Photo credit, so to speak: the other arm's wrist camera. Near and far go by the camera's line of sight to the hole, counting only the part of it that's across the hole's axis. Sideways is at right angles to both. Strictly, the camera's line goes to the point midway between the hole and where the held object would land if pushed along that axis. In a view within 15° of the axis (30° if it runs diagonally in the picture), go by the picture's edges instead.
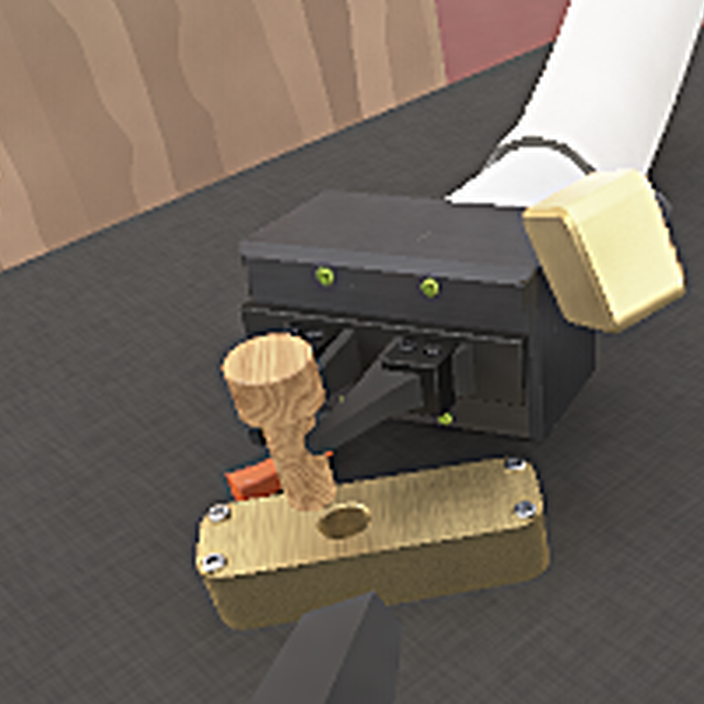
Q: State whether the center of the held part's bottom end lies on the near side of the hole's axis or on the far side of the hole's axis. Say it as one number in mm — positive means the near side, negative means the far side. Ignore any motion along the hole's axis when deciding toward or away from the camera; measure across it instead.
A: 1.1
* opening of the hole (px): [344, 520]
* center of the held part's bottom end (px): [313, 500]
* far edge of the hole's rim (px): [339, 506]
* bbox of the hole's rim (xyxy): [320, 504, 368, 537]
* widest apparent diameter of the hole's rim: 50 px
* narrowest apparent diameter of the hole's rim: 31 px
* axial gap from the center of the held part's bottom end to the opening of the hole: 10.9 mm
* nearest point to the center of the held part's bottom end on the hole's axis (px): [335, 491]
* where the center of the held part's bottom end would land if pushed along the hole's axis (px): [323, 529]
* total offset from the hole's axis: 6.5 mm
